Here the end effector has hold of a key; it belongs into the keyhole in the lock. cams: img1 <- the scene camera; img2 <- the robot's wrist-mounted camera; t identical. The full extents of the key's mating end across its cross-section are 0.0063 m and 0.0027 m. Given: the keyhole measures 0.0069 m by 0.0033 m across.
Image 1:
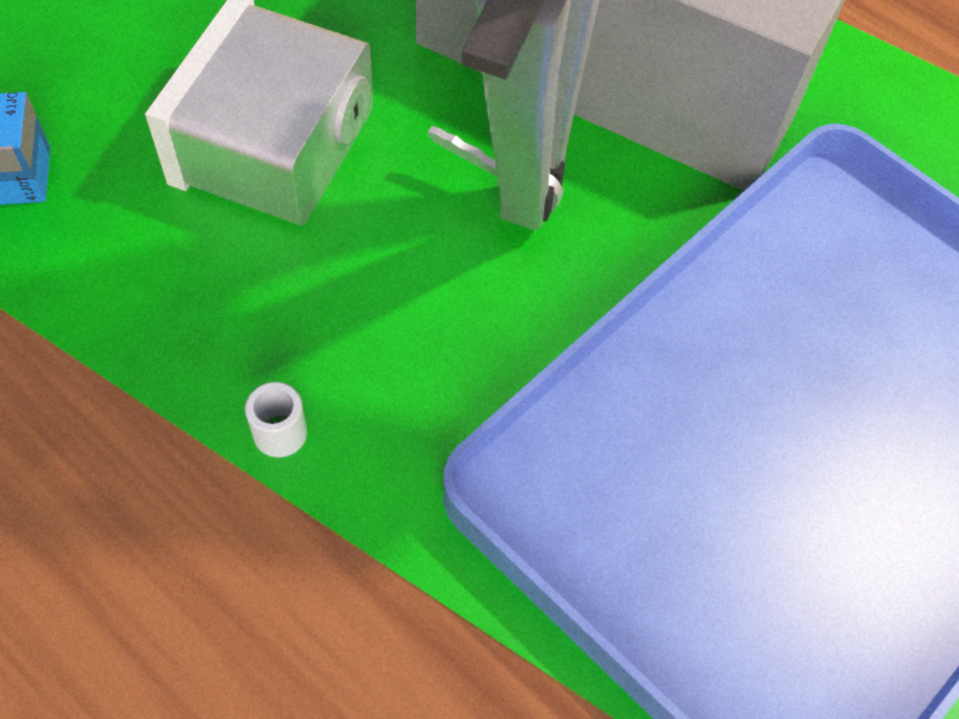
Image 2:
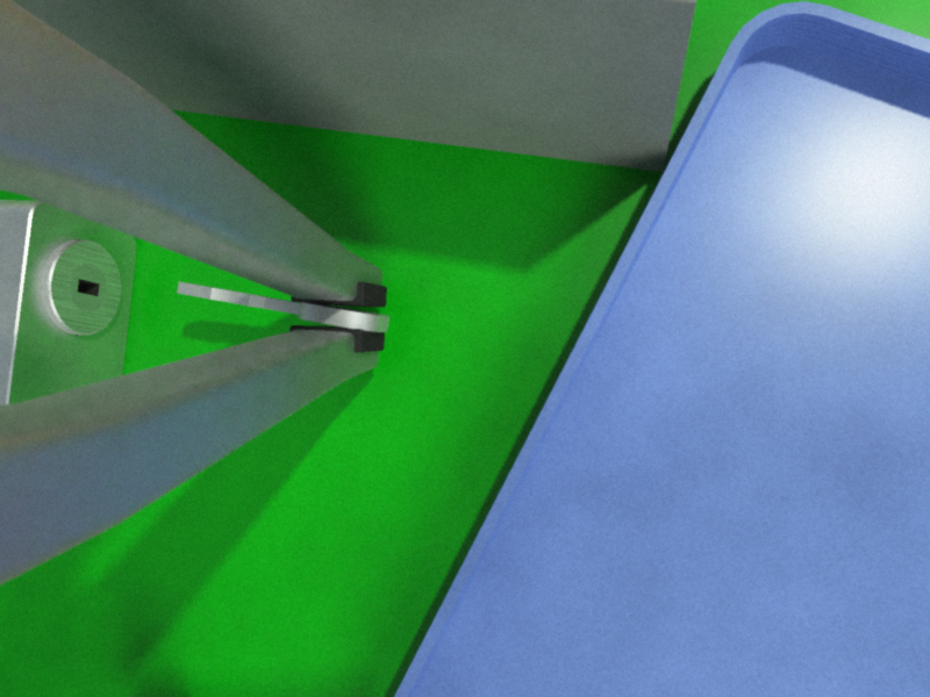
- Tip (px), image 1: (429, 130)

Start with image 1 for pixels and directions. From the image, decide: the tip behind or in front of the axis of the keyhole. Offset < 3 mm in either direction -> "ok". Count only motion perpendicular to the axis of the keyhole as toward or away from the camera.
ok
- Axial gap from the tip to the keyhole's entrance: 27 mm

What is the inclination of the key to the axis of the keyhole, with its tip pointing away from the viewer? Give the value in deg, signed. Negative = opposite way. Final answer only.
-2.8

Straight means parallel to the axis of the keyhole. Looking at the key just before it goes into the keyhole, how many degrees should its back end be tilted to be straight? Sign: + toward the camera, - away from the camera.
+2.8°
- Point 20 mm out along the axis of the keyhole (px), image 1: (409, 129)
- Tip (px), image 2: (179, 287)
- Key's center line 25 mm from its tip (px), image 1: (493, 165)
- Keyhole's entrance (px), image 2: (88, 287)
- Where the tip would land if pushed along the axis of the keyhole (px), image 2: (82, 283)
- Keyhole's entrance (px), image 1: (356, 111)
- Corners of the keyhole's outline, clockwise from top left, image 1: (357, 101), (358, 114), (354, 121), (353, 107)
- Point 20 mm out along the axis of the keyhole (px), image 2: (158, 291)
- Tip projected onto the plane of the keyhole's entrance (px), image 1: (356, 105)
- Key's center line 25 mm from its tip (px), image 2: (280, 305)
